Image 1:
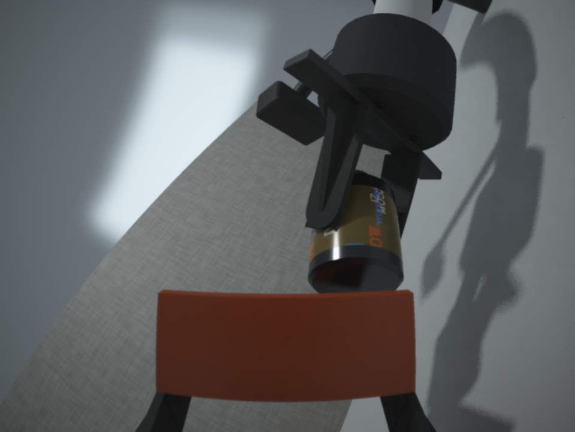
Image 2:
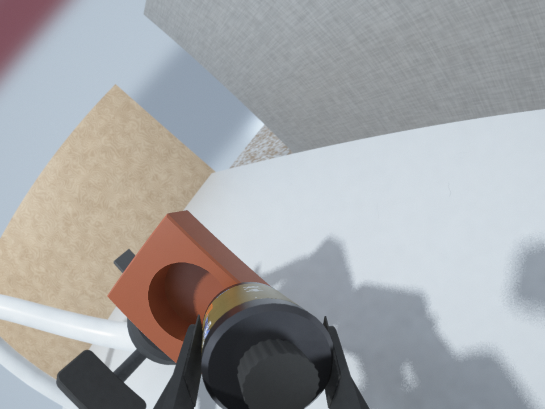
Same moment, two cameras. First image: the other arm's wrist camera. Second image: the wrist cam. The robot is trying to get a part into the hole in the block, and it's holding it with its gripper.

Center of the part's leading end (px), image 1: (355, 285)
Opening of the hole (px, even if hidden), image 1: (293, 300)
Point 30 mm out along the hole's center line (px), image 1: (292, 224)
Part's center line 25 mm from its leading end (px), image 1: (355, 239)
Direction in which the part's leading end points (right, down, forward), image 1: [-0.12, 0.78, -0.61]
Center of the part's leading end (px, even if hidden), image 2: (249, 325)
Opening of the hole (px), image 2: (186, 304)
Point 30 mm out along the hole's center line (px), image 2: (162, 329)
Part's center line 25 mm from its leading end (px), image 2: (258, 343)
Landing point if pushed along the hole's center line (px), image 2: (251, 319)
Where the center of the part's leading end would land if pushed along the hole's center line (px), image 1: (356, 301)
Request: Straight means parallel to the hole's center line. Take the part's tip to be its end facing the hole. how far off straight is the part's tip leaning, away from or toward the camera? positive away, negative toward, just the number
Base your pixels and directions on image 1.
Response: -19°
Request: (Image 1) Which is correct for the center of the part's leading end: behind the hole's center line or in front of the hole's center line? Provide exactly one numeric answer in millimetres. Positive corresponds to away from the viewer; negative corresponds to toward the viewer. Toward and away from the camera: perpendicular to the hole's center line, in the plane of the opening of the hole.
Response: 22.1
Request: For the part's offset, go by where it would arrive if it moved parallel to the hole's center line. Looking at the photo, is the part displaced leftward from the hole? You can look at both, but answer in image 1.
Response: No
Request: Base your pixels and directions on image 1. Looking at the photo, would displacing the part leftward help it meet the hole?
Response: Yes
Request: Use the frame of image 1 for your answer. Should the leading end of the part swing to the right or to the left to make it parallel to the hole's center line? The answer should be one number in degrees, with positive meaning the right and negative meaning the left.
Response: 4
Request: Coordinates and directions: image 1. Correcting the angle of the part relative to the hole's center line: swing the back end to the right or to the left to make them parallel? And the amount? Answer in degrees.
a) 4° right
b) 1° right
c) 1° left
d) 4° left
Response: d
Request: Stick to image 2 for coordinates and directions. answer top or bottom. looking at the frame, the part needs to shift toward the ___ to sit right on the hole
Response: top
